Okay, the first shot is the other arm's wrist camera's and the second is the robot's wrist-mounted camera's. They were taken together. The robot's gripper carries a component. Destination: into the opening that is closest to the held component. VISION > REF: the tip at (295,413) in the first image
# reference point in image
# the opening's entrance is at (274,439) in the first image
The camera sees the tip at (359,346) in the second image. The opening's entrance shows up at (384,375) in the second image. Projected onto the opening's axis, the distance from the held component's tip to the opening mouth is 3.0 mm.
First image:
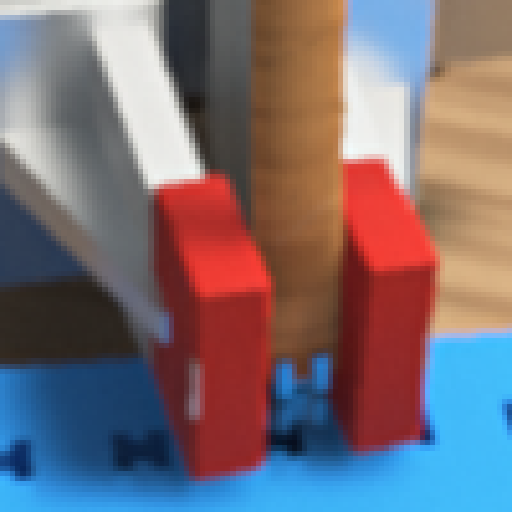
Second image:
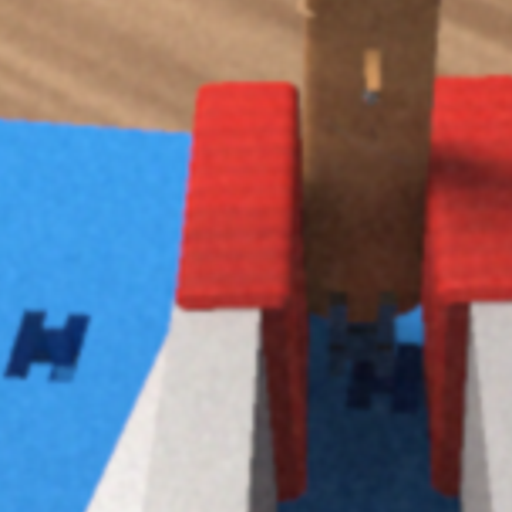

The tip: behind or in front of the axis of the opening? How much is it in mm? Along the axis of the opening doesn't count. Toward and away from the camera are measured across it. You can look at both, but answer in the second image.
behind, 0.2 mm
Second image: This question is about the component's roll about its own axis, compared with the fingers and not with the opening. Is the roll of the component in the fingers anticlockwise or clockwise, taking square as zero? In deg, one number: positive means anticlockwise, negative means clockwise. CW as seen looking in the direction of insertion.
0.0
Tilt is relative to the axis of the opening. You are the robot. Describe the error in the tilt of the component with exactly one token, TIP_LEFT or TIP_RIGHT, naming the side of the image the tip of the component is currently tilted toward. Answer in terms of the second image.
TIP_LEFT
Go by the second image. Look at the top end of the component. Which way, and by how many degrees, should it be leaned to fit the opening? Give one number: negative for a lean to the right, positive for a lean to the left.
+2.1°
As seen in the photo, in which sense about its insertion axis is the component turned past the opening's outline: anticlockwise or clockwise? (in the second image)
anticlockwise
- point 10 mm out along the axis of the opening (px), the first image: (278,352)
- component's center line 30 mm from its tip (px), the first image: (298,126)
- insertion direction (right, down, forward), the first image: [-0.08, 0.75, 0.66]
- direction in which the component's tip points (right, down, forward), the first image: [-0.05, 0.74, 0.68]
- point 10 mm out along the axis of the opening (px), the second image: (383,285)
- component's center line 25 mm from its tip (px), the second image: (369,86)
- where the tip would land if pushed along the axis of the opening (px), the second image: (360,372)
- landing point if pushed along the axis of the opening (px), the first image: (293,438)
